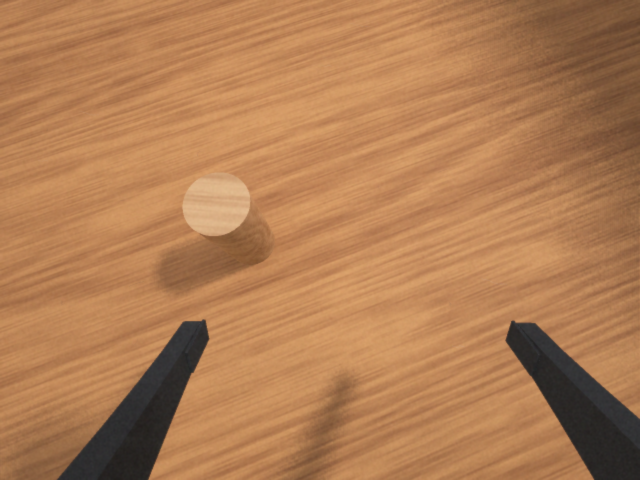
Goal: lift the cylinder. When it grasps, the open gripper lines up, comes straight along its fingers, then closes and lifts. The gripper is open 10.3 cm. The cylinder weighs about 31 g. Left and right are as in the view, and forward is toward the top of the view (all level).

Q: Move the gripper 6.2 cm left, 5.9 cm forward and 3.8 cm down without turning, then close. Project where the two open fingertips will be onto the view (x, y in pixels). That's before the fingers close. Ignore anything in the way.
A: (124, 209) and (324, 208)

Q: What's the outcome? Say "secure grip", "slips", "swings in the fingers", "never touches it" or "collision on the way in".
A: secure grip

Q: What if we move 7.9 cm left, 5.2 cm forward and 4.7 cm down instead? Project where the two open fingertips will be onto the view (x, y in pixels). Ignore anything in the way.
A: (102, 226) and (294, 226)

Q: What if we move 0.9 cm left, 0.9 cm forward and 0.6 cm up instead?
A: (179, 300) and (486, 301)
